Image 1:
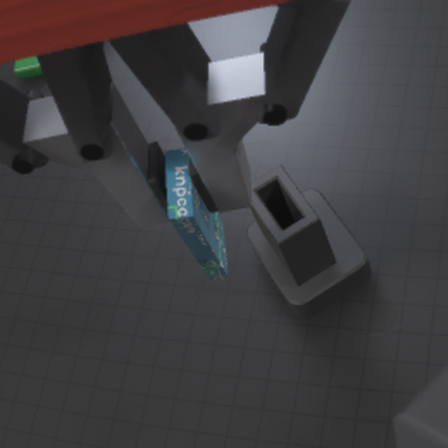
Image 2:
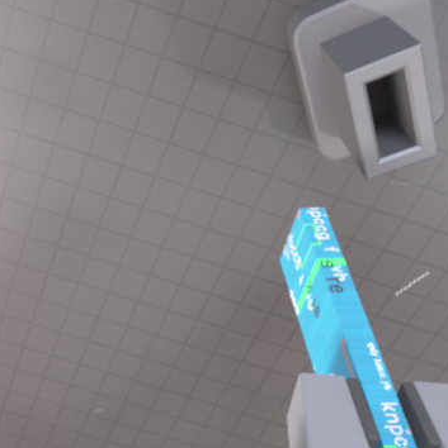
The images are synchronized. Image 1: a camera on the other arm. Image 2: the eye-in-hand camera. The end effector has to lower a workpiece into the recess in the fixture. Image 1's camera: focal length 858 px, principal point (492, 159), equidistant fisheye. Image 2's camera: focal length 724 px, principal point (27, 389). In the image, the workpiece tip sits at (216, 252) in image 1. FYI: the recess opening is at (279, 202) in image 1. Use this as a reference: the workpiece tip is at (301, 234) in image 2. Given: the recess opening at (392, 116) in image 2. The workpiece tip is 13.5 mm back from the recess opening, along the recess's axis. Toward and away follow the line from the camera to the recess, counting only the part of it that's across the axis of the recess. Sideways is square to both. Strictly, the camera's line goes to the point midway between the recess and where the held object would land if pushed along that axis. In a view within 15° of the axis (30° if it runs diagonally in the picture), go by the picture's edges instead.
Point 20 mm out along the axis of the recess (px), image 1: (262, 164)
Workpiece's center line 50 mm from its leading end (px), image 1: (186, 197)
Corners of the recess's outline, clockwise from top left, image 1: (255, 190), (276, 177), (303, 216), (282, 229)
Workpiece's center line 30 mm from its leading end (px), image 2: (339, 345)
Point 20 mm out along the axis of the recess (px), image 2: (421, 150)
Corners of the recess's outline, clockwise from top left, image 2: (366, 84), (405, 69), (418, 146), (381, 160)
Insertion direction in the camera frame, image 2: [0.13, -0.61, 0.78]
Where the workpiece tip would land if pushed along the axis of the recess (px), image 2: (291, 208)
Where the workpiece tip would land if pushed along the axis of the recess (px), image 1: (230, 275)

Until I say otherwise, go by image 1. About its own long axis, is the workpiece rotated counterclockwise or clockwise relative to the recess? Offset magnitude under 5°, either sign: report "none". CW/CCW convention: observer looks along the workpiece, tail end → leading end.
Clockwise

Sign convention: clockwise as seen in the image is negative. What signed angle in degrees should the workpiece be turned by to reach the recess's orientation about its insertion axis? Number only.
26

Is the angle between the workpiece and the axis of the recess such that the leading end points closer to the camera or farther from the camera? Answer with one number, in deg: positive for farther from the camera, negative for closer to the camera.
19

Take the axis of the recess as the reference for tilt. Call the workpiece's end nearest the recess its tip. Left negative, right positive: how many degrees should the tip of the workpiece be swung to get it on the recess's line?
2°

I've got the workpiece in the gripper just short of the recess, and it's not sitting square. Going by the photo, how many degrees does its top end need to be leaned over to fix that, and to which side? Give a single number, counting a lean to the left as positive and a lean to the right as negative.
2°

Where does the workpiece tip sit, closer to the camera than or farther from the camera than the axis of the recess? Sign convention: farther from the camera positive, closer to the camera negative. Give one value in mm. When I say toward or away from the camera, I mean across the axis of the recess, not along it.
-14

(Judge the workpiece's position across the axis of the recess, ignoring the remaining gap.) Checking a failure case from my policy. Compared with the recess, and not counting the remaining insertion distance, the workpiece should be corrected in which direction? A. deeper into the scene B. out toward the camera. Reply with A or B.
A
